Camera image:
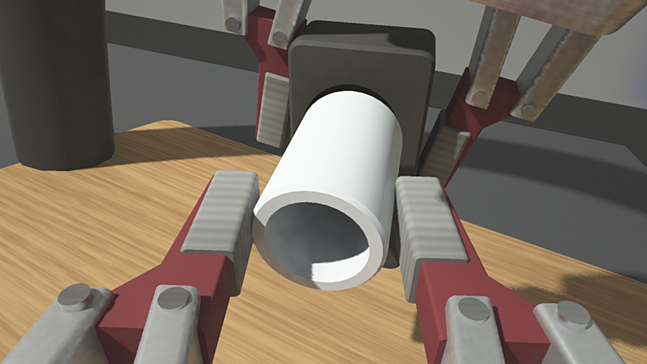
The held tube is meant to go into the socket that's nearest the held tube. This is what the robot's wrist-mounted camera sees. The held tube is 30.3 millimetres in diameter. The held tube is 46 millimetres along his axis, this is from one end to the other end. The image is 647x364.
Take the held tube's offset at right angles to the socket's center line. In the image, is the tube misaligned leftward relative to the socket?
No

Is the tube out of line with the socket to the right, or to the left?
right

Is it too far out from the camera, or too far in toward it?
Too far in toward the camera, 3.0 mm.

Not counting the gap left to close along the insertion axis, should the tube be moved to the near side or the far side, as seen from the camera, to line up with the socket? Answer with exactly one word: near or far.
far

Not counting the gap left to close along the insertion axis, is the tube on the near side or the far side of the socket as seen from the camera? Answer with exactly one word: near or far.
near
